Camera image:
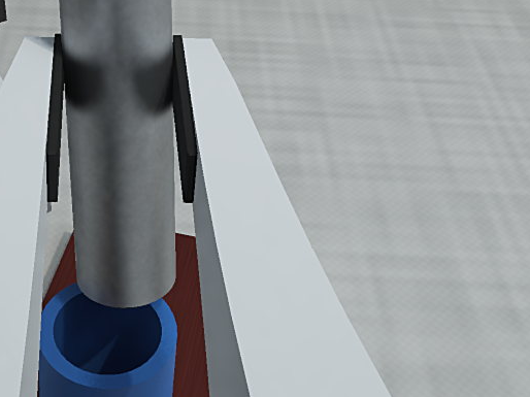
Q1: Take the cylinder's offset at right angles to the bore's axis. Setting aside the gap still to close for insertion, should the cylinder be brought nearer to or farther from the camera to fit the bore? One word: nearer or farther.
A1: nearer

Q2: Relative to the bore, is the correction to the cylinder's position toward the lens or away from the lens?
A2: Toward the lens

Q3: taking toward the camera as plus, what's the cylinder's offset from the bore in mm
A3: -6 mm

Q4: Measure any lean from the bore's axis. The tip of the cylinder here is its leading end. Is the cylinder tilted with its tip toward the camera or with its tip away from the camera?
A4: It's tilted 10° with its tip toward the camera.

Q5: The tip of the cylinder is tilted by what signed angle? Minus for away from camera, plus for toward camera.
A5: +10°

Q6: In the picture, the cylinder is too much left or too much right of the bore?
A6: Too much right

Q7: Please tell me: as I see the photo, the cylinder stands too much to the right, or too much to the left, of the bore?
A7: Too much to the right

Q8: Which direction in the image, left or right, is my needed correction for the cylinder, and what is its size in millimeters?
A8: Left, 3 mm

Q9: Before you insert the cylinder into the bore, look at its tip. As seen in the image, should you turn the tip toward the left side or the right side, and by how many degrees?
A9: The left side, 4 degrees
